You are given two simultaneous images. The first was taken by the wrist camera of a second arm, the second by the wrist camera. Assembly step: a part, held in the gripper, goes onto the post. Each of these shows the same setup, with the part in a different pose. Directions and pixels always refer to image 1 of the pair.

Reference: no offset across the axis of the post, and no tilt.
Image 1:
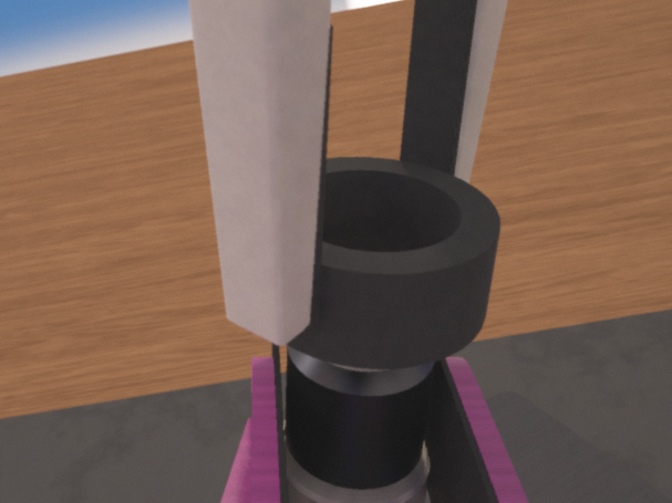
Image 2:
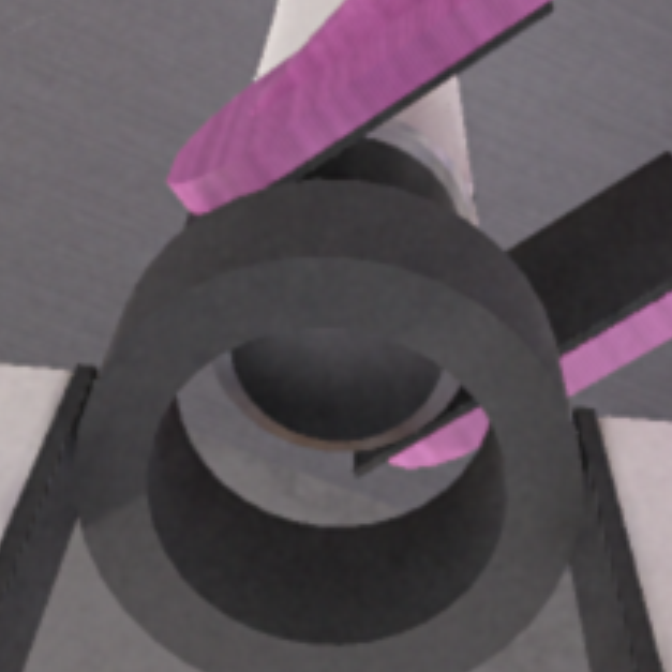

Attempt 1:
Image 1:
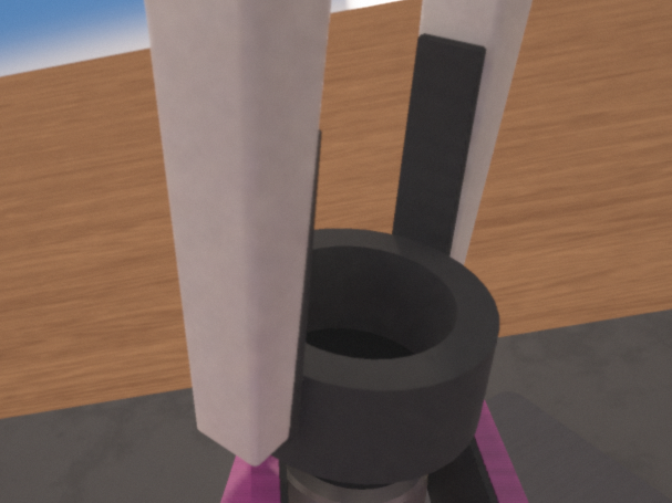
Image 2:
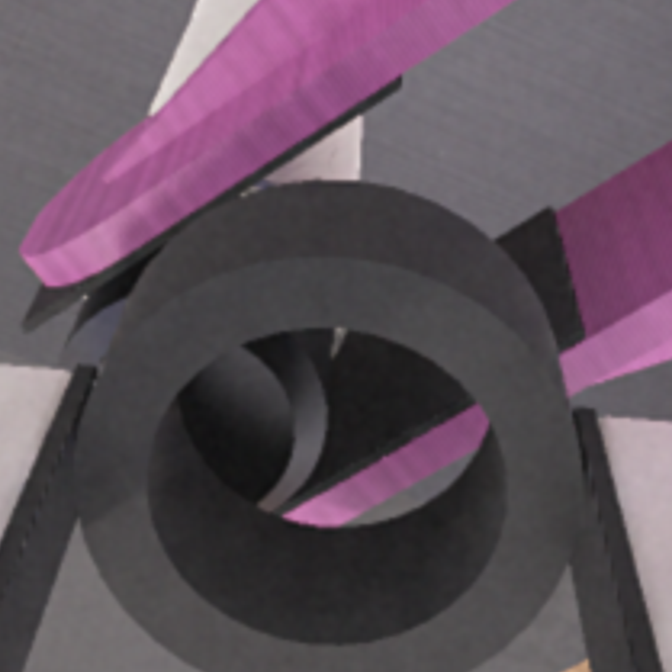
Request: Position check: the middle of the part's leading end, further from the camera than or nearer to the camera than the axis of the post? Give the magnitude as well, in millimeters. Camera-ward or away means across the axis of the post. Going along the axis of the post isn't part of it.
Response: 10.9 mm nearer

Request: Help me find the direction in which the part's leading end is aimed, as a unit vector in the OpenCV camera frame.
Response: [-0.03, 0.89, 0.45]

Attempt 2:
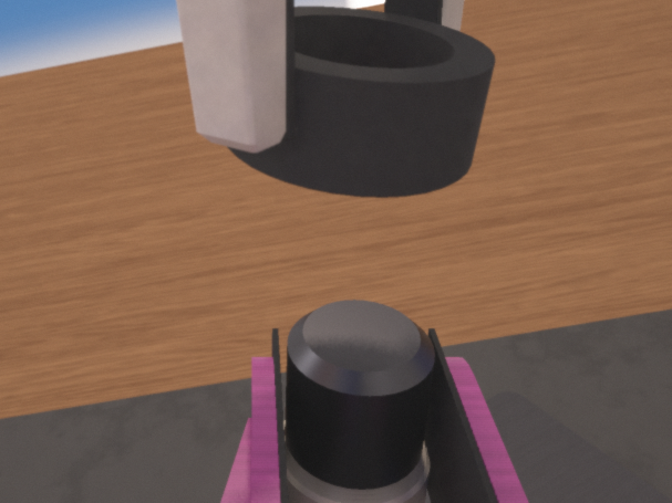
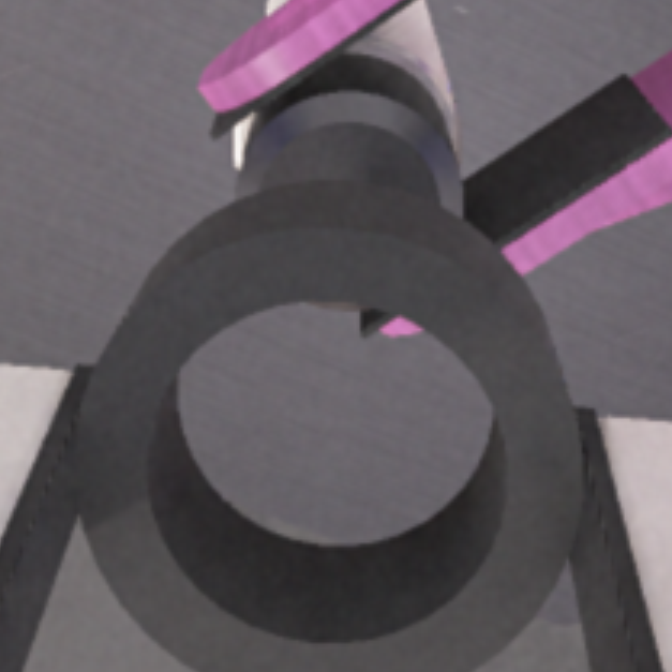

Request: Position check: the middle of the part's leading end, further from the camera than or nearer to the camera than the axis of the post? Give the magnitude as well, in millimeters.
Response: 2.9 mm further

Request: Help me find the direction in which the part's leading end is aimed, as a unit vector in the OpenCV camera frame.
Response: [-0.08, 0.89, 0.44]

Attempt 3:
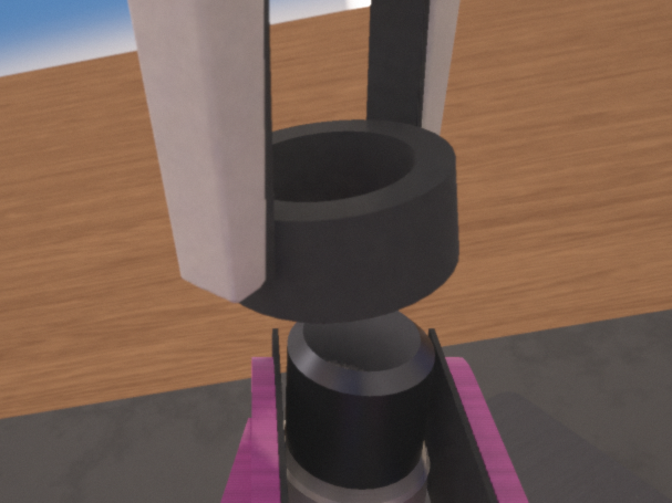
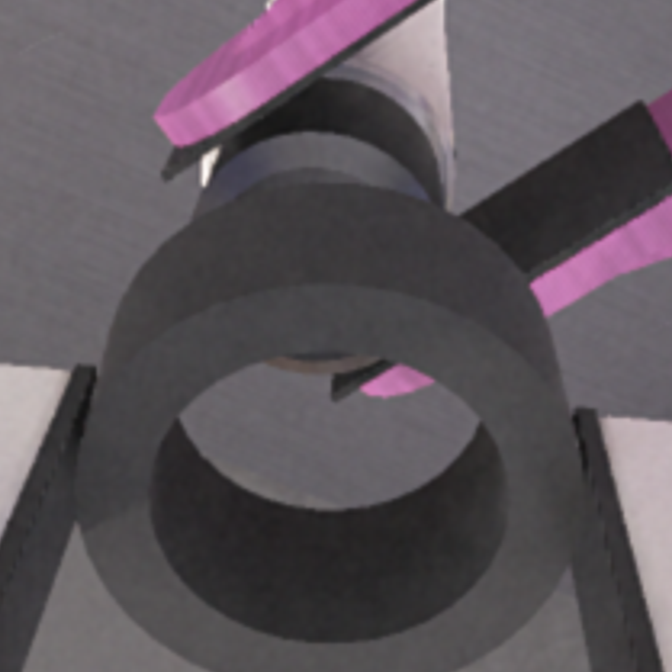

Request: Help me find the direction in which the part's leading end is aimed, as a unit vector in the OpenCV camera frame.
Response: [0.14, 0.91, 0.39]
